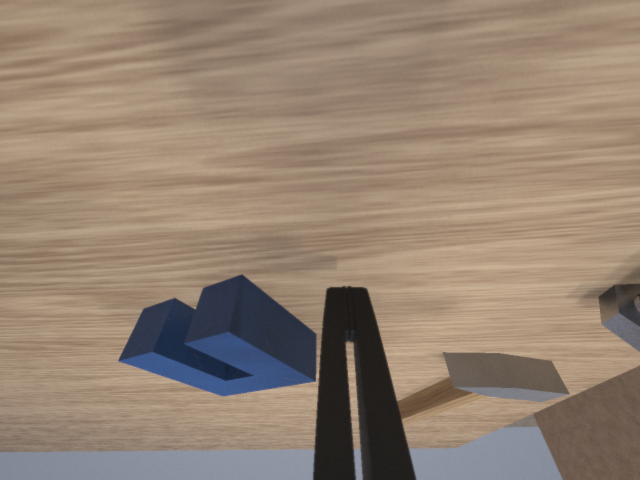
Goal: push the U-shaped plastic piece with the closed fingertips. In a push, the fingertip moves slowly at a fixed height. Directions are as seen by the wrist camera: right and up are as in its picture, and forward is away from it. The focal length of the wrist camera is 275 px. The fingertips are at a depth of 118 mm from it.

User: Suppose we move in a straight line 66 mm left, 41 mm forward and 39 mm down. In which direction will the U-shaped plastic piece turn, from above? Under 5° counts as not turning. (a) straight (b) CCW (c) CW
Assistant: b
